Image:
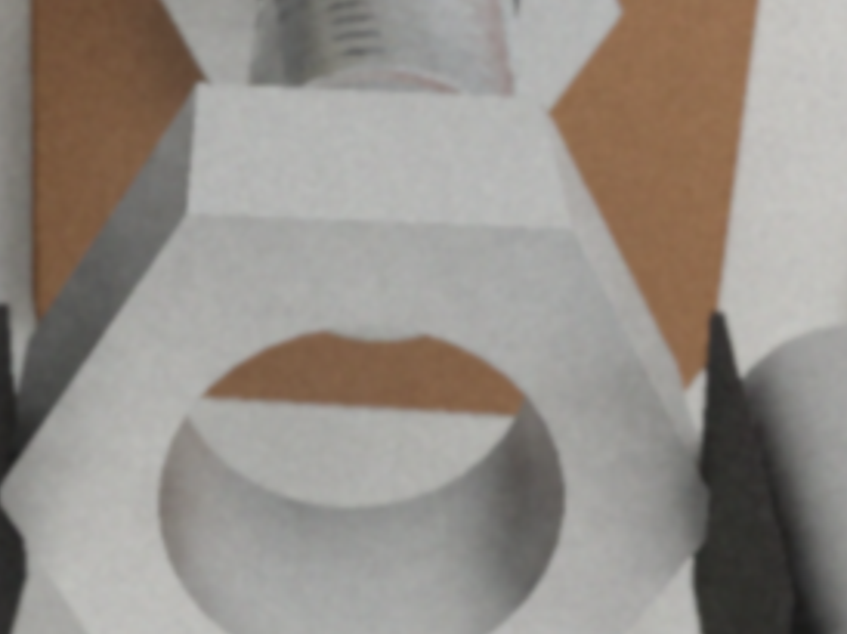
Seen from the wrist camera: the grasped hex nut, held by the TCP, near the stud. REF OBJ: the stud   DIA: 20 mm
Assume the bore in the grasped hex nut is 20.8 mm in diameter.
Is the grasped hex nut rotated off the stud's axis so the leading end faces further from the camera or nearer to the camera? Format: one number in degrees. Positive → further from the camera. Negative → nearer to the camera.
0

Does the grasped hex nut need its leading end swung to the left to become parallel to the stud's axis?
no

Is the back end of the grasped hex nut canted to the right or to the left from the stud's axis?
right

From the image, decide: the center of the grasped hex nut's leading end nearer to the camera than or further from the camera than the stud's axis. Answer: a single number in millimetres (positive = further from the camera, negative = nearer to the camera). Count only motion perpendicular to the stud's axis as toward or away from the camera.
-0.4

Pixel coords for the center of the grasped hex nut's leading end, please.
[353, 350]

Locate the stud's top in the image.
[379, 211]

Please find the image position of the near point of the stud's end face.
[386, 80]

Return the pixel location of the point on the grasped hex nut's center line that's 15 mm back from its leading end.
[360, 486]

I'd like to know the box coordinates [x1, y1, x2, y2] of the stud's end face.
[239, 80, 520, 336]

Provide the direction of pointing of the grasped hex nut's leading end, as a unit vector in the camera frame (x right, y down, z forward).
[-0.03, -0.44, 0.90]

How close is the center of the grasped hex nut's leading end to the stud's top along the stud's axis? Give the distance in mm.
20.1 mm

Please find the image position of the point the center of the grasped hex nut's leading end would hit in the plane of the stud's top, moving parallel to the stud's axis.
[361, 205]

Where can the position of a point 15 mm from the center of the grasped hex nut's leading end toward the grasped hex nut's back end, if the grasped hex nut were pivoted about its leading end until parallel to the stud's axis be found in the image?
[345, 486]
